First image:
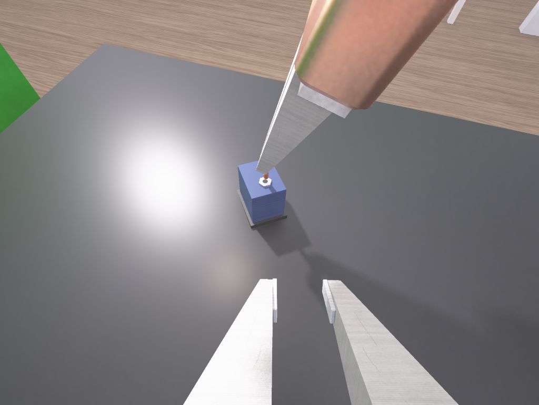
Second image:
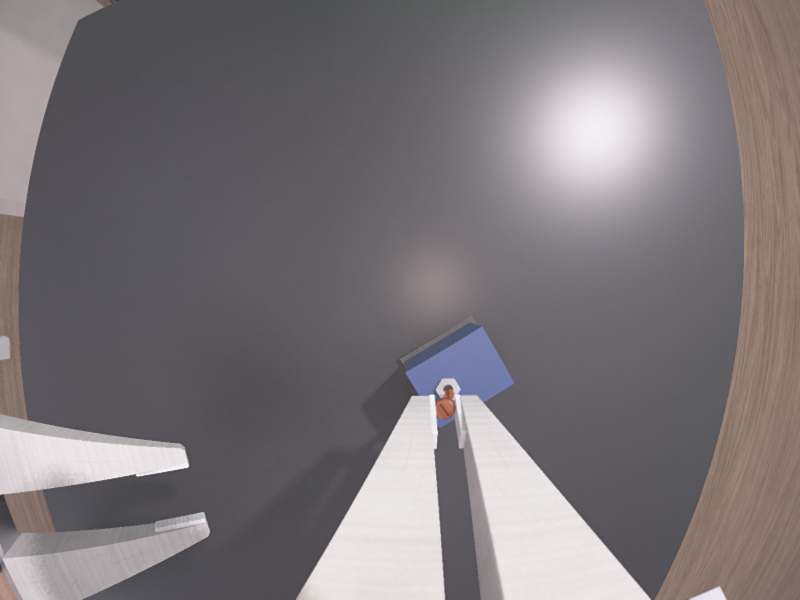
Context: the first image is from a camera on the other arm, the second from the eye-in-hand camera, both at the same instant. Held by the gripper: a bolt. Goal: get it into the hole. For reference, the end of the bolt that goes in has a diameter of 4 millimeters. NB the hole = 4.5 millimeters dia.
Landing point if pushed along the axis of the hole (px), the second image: [448, 390]
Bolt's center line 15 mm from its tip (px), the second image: [446, 402]
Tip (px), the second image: [449, 393]
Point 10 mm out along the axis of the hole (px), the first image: [265, 172]
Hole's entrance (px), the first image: [265, 181]
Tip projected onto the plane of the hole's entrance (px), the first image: [265, 181]
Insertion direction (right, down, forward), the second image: [0.02, 0.00, 1.00]

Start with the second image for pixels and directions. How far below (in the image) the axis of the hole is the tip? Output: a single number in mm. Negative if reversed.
0.6
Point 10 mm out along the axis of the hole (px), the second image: [450, 395]
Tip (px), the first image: [266, 177]
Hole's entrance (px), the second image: [448, 389]

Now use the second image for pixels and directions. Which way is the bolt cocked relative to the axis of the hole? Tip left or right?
Right

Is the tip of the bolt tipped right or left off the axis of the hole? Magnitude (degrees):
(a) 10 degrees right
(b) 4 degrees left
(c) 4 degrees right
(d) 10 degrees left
a
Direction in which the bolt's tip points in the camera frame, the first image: [0.03, 0.45, 0.89]

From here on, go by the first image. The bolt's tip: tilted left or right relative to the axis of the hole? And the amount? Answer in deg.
Can't tell exactly from this view: probably between 23 degrees left and 9 degrees right. A closer look or another angle would help.
